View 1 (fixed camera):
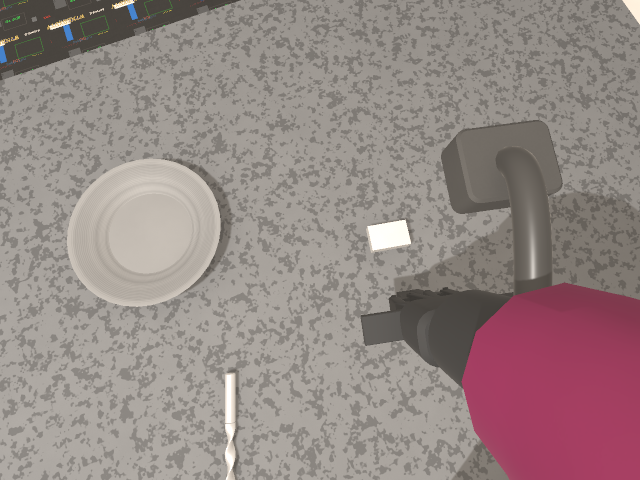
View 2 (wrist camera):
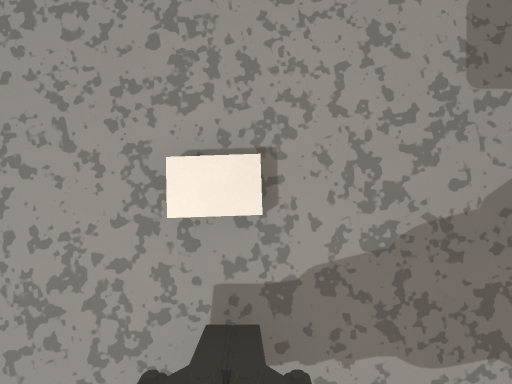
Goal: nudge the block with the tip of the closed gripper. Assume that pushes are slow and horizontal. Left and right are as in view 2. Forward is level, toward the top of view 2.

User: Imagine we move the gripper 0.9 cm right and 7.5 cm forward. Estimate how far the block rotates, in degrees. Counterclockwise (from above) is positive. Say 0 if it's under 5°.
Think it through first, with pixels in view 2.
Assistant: The push goes from [232, 350] to [256, 159].
In view 2, it goes mostly up.
The center of mass is at [215, 186].
The push's line passes right of the center of mass.
Pushing up, right of the center of mass, turns it counterclockwise.
Answer: 59
